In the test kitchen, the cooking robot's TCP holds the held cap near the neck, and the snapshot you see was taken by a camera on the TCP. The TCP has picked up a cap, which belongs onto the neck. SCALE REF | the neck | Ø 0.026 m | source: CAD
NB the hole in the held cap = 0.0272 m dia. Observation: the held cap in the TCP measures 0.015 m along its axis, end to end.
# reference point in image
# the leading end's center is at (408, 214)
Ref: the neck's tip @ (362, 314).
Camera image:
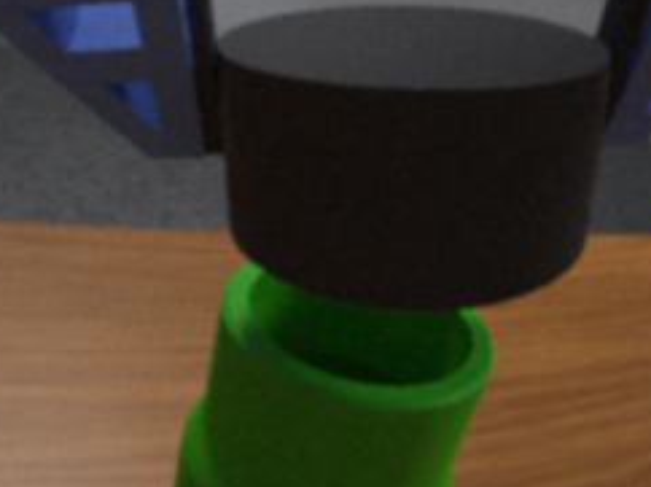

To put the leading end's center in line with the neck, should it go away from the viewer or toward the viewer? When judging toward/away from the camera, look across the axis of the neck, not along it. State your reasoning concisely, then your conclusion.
Leading end at (408, 214), neck at (362, 314)
Gap along the axis ≈ 11.2 mm
Pushed straight on, it lands at (376, 325)
Its miss has a component of 7.5 px toward the viewer
Scale that way ≈ 5.6 px/mm
Offset = 7.5 / 5.6 = 1.3 mm
Answer: away

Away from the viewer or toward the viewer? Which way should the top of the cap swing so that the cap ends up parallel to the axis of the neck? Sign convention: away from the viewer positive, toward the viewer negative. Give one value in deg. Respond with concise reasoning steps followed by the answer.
If it were straight, the cap would be seen about 68° from end-on
It's seen about 64° from end-on
Its top leans 68 - 64 = 4° toward the viewer, so its leading end points away from the viewer
Answer: 4

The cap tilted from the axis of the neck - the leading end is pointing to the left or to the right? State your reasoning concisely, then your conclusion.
Leading end at (408, 214)
10 mm back along its center line: (412, 99)
If it were straight, that would be at (437, 100)
The difference has a component of 24.4 px to the left
At about 12.61 px/mm, that's 24.4 / 12.61 = 1.9 mm
Its top leans asin(1.9 / 10) = 11° that way, so its leading end points to the right
Answer: right

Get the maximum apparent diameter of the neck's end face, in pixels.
270

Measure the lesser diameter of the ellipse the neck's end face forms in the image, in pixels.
139

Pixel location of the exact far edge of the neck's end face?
(379, 257)

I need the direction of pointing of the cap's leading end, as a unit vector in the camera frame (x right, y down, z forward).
[0.05, 0.93, 0.36]
